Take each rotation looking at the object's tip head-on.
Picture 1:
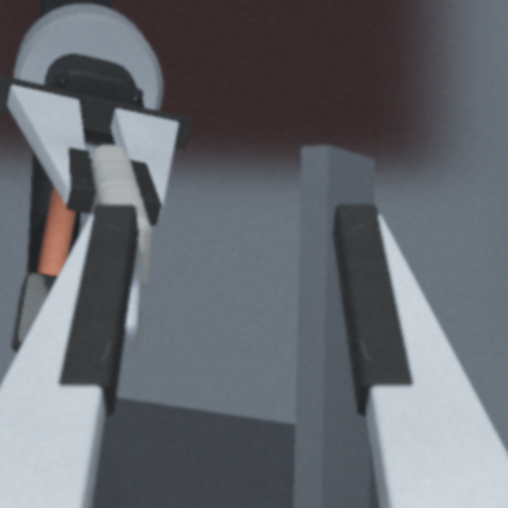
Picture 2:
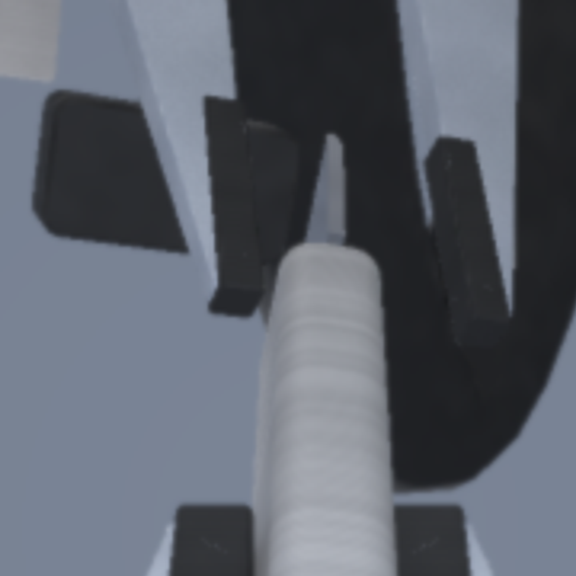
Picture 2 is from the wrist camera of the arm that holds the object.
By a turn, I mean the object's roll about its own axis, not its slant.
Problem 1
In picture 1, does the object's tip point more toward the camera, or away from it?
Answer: toward

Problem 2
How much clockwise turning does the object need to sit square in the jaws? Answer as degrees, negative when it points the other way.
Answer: 11
